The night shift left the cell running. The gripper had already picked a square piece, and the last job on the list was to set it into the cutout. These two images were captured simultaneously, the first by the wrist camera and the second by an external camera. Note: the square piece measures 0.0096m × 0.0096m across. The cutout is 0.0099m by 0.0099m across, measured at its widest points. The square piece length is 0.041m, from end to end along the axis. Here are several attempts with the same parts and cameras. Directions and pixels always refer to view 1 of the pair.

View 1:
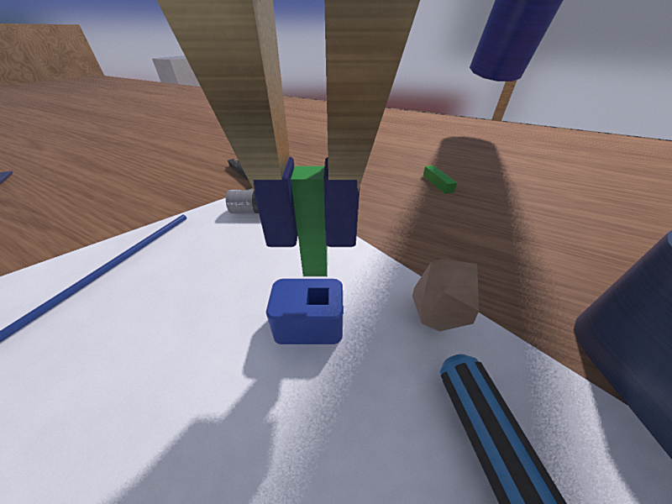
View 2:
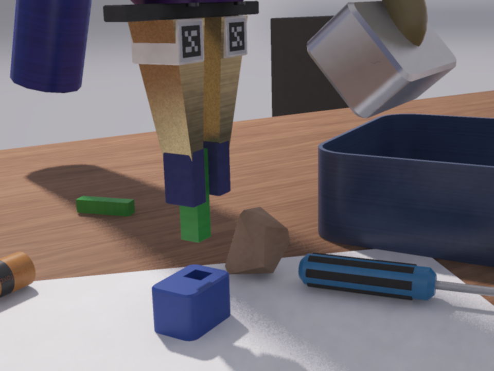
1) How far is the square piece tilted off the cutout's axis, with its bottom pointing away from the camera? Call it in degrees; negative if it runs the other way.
0
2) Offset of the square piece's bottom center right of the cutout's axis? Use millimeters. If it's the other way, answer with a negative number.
0.0
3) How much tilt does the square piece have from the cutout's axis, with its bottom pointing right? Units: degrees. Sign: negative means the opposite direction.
0
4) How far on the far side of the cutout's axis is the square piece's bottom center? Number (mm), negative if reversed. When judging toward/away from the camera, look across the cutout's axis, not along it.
0.0
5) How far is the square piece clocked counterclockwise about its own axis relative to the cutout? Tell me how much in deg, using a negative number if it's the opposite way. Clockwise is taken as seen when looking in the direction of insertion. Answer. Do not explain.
0
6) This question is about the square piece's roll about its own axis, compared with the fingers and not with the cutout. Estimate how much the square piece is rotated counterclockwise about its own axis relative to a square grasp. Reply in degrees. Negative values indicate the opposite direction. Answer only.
0
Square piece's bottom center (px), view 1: x=315, y=268
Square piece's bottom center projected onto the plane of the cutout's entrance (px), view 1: x=317, y=296
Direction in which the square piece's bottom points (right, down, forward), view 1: [0.00, 0.75, 0.66]
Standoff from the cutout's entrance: 17.9 mm

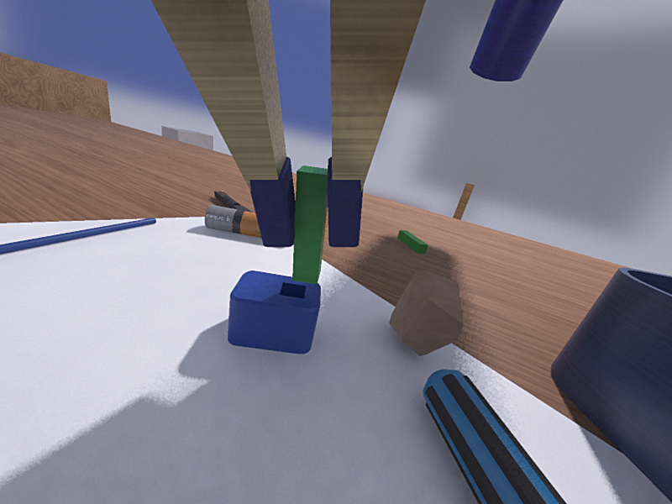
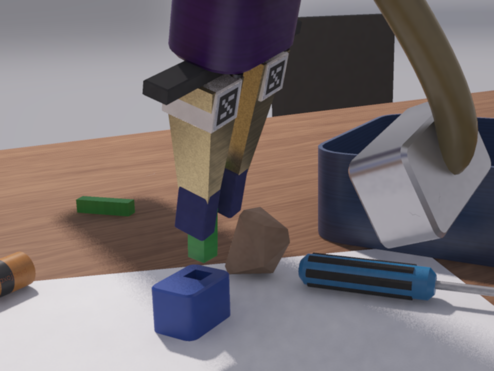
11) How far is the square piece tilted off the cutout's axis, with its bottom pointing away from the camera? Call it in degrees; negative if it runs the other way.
6
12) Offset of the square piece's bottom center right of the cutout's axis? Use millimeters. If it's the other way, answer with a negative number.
4.4
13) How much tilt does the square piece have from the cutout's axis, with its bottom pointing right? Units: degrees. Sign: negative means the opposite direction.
5
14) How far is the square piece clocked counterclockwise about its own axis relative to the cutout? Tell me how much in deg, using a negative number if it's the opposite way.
-6
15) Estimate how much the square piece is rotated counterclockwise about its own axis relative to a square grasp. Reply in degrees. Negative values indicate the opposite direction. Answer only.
-5
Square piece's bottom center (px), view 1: x=307, y=275
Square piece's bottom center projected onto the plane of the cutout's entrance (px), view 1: x=304, y=291
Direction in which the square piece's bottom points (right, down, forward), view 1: [-0.12, 0.87, 0.48]
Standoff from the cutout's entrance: 7.6 mm

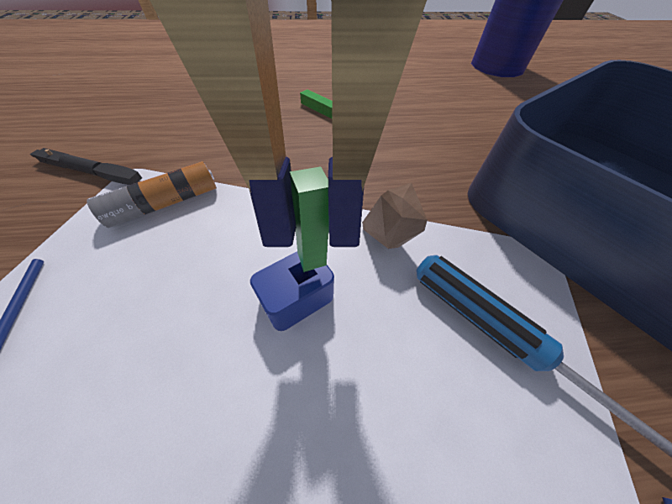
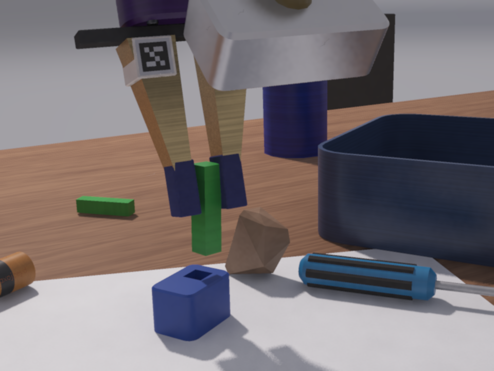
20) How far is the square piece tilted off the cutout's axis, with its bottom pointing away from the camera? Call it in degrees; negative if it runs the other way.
-1
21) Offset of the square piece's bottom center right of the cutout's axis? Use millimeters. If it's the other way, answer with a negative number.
4.5
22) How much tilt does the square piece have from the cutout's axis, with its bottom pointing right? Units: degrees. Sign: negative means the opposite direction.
-3
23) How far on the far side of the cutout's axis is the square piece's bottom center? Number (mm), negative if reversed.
-1.1
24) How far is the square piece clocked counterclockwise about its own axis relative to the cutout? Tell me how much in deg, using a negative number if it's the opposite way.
-14
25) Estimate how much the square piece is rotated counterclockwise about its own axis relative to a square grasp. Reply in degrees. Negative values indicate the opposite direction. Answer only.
20
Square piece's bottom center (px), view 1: x=311, y=259
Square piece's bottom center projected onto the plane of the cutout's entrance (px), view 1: x=313, y=272
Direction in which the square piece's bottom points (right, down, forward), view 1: [-0.07, 0.59, 0.80]
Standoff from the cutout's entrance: 10.6 mm
